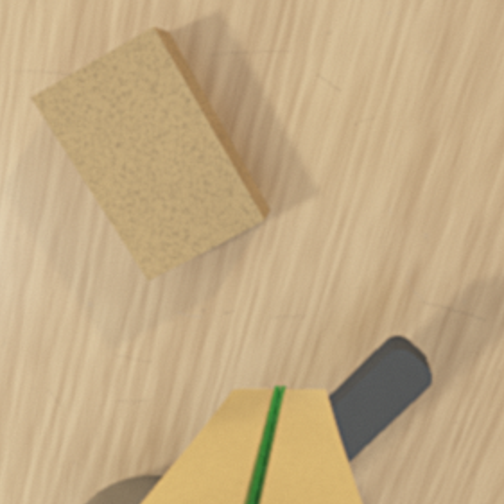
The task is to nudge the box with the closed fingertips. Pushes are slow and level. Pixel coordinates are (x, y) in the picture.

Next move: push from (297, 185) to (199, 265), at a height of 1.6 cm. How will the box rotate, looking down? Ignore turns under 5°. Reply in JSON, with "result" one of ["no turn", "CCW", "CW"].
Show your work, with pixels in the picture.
In the picture, it goes mostly left.
The center of mass is at (158, 157).
The push's line passes below the center of mass.
Pushing left, below the center of mass, turns it clockwise.
Answer: {"result": "CW"}
